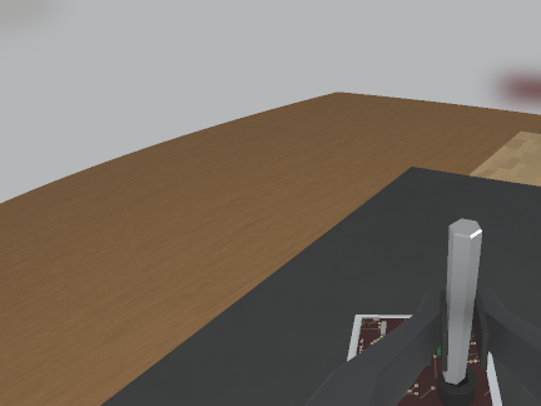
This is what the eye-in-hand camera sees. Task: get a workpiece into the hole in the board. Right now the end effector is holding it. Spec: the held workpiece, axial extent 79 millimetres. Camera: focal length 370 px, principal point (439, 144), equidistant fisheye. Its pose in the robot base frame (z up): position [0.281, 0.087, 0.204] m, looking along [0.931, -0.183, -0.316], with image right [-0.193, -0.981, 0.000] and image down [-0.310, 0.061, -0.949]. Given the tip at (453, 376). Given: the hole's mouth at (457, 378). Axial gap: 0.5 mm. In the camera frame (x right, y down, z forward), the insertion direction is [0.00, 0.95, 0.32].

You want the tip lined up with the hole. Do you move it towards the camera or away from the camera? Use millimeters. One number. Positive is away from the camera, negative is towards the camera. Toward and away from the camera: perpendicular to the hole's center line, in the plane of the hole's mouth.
-0.9
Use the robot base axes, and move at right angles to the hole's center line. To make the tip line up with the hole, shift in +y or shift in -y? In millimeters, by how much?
-y, 1.4 mm
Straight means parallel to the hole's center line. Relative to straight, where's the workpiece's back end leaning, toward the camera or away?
It's leaning toward the camera.
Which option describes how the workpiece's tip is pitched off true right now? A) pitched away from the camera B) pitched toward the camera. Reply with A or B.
A
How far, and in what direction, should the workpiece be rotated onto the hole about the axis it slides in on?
11.0 degrees clockwise
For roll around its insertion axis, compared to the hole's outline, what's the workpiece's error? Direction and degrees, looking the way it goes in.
Counterclockwise 11.0°
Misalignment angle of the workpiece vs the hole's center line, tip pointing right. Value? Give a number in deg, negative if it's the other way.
-1.4
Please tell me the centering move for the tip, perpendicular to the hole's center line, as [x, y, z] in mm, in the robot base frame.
[-1.3, -1.4, 0.0]
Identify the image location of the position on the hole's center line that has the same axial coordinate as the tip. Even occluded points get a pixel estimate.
(457, 377)
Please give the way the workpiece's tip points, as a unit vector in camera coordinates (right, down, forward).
[-0.02, 0.92, 0.40]
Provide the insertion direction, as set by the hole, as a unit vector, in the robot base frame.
[0.00, 0.00, -1.00]
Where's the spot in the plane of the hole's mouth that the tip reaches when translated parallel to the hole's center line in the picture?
(453, 376)
